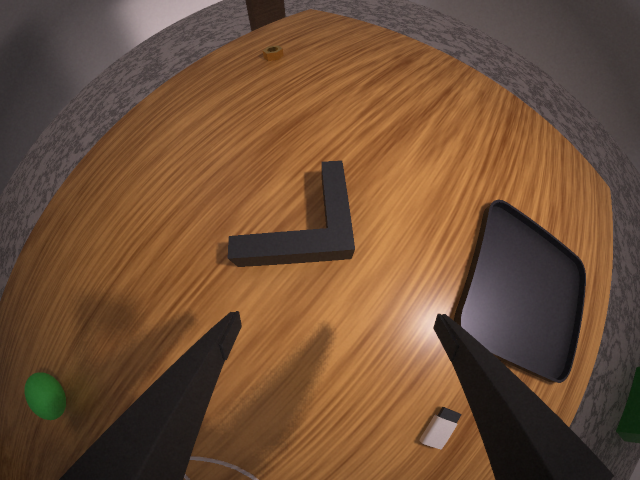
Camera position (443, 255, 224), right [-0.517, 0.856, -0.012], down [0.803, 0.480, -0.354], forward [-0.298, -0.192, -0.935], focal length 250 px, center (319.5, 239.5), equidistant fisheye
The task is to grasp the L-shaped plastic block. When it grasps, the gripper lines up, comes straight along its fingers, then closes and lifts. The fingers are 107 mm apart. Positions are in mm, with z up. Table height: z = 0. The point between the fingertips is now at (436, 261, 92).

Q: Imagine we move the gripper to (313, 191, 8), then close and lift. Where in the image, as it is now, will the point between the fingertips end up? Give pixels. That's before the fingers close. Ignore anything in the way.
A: (334, 183)

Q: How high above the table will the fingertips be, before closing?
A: 8 mm

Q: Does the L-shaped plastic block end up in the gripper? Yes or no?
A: Yes

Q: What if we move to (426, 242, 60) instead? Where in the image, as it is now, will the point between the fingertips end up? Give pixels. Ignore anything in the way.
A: (319, 296)

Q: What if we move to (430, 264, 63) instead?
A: (346, 319)
